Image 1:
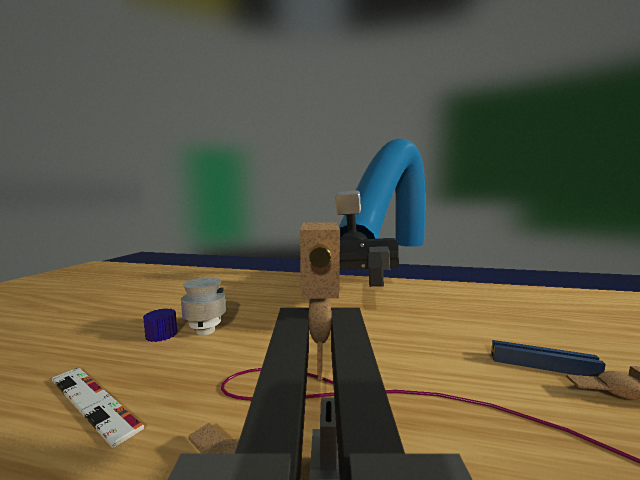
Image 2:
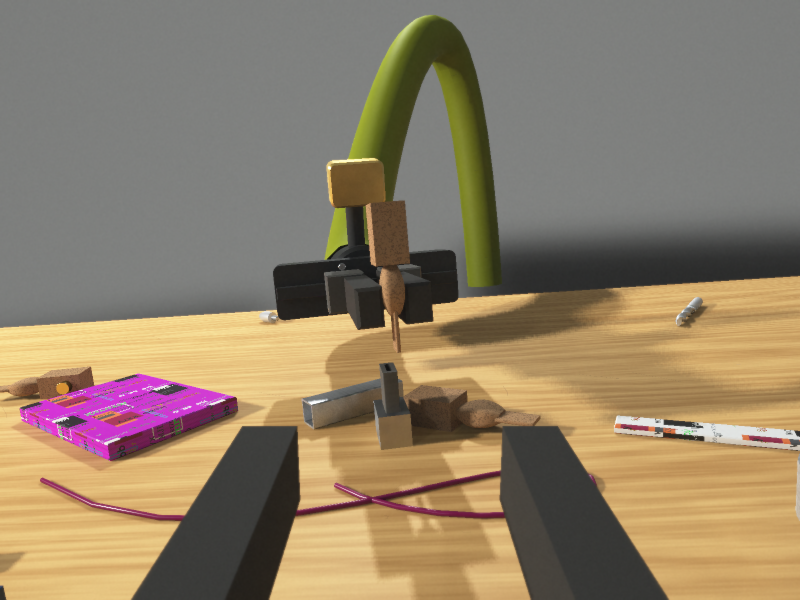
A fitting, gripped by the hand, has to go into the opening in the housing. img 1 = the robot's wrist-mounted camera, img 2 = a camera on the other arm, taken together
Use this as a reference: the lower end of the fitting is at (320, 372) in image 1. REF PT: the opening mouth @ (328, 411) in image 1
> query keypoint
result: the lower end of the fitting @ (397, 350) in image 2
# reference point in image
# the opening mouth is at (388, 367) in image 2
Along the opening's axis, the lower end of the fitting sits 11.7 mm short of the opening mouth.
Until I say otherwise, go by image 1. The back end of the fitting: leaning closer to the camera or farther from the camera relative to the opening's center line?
Closer

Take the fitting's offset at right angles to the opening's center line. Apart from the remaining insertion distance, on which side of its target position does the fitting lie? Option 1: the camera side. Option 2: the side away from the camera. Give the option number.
2

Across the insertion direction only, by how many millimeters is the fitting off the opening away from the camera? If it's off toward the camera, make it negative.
+11.9 mm

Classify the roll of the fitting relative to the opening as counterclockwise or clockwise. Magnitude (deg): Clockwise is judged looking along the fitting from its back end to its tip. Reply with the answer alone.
2 degrees counterclockwise

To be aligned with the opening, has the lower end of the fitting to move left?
No

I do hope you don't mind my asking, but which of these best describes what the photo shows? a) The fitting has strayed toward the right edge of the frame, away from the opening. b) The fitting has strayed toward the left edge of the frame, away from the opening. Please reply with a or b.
b
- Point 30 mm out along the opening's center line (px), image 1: (328, 350)
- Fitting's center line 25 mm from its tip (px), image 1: (320, 325)
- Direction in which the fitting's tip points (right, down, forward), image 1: [0.00, 0.98, 0.21]
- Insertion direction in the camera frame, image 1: [0.00, 0.99, 0.16]
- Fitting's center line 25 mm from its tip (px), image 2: (393, 300)
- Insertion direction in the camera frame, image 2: [0.08, 0.98, 0.17]
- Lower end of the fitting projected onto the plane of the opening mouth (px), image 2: (399, 372)
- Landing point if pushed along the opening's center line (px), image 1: (320, 393)
